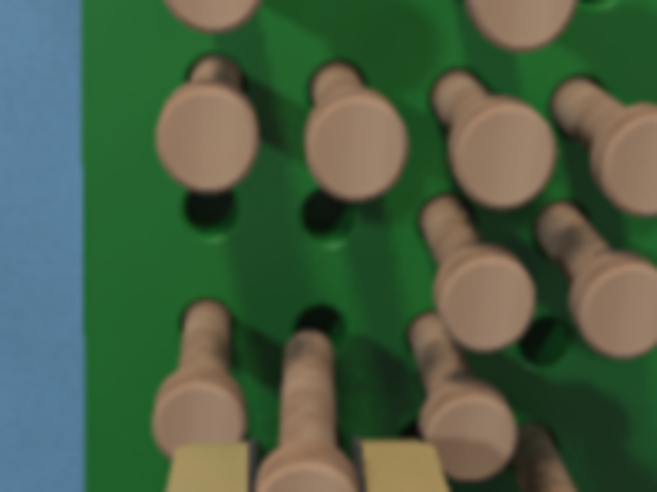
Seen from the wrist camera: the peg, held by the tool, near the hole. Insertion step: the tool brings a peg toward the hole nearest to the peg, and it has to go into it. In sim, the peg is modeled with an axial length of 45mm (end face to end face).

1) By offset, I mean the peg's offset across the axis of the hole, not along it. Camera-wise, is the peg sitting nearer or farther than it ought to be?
nearer

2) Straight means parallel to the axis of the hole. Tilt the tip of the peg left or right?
Left

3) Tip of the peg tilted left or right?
Right

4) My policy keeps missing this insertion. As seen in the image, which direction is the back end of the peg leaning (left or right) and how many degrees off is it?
Left, 2 degrees

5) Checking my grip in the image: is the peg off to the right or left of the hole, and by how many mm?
Left, 2 mm

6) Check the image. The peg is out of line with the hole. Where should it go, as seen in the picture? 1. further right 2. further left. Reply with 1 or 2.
1
